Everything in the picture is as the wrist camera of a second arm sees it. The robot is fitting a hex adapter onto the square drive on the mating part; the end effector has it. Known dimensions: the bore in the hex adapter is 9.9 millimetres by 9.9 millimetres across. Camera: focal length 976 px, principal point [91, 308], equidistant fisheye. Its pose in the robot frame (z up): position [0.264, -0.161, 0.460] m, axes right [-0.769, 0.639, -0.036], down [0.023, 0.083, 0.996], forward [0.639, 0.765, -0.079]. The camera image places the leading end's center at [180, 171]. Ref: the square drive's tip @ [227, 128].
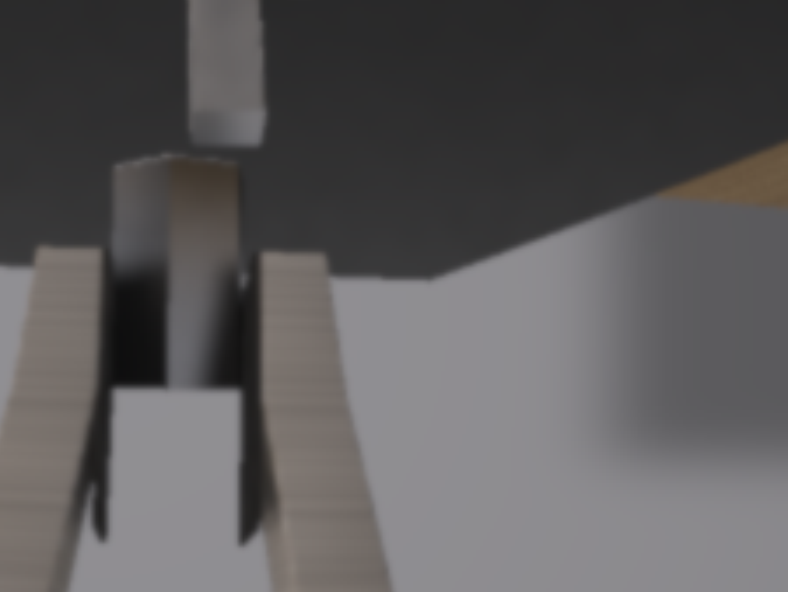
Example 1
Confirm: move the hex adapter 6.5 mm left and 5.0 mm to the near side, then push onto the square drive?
Not yet. That move goes the wrong way. Tilt the hex adapter's rear end 14° to the near side, pivoting on its leading end. Roll it 21° counterclockwise, as seen from its rear end. Shift the hex adapter 6.5 mm right and 5.0 mm to the near side. Then slide it straight on.
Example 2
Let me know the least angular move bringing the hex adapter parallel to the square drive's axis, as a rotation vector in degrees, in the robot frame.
[11, -8, 0]
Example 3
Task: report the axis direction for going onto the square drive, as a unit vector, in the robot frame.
[0.16, 0.19, -0.97]
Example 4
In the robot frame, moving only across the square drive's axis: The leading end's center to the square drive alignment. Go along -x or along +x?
-x
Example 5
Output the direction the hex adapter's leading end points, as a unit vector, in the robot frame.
[0.02, 0.00, -1.00]
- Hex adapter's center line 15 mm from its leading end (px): [179, 280]
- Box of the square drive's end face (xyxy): [190, 109, 266, 145]
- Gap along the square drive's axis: 3.9 mm
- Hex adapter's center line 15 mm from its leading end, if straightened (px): [180, 273]
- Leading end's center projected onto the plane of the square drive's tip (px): [180, 146]
